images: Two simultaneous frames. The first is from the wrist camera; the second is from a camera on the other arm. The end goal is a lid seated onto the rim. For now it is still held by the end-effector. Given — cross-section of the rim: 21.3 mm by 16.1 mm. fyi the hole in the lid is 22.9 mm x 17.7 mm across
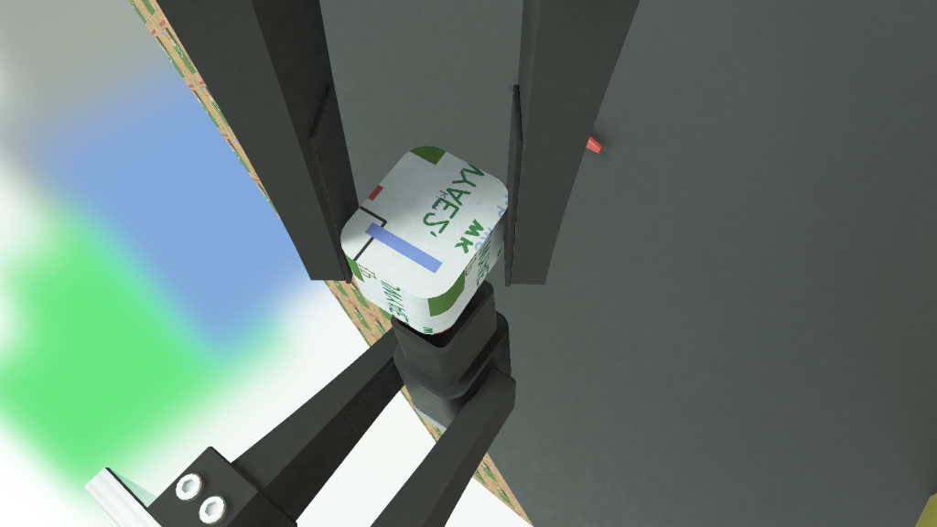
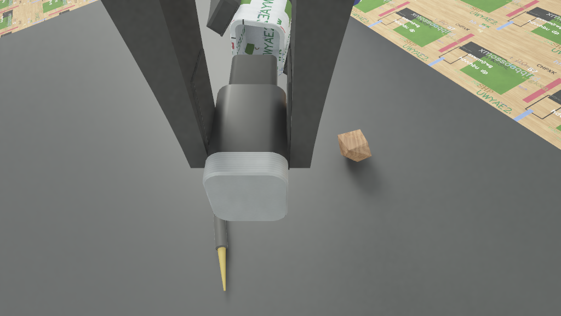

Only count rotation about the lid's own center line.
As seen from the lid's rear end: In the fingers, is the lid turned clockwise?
Yes
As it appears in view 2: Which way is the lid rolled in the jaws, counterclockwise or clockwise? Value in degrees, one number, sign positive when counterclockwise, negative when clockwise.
31
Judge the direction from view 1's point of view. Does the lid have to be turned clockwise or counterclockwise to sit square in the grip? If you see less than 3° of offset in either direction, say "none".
Counterclockwise
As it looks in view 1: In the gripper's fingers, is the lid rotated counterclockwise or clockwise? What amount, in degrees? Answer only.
31° clockwise
